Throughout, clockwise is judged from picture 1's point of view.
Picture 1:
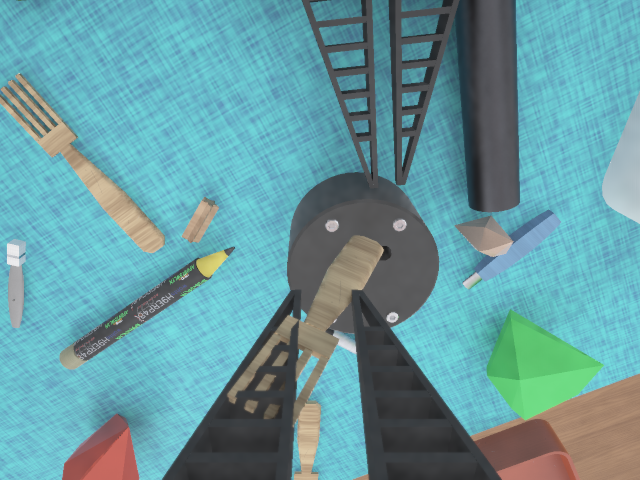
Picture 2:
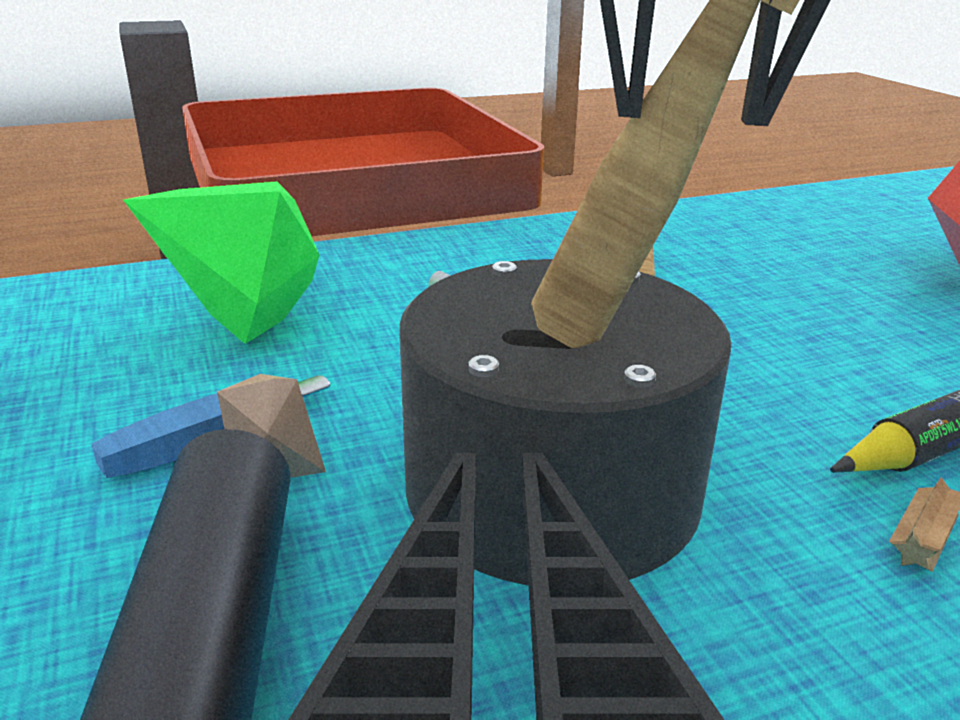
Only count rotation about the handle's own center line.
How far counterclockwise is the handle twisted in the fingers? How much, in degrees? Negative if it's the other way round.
-15

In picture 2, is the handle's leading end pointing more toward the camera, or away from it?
Away
